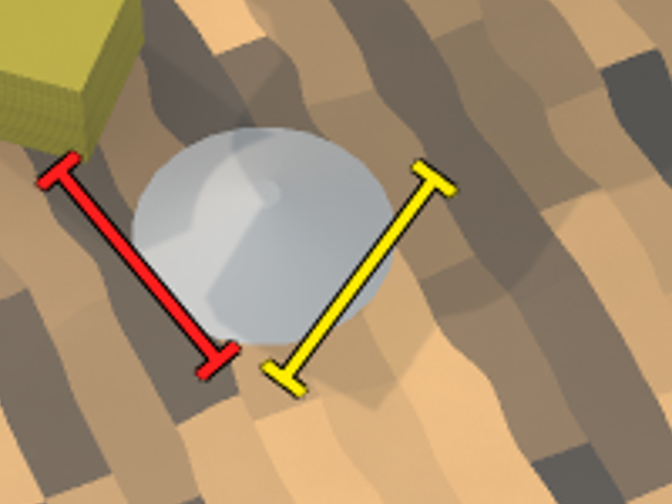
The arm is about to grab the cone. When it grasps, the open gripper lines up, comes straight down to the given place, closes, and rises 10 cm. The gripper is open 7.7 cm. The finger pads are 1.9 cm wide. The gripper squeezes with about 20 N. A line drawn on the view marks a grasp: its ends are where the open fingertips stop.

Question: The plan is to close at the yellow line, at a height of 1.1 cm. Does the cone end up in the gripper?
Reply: No.
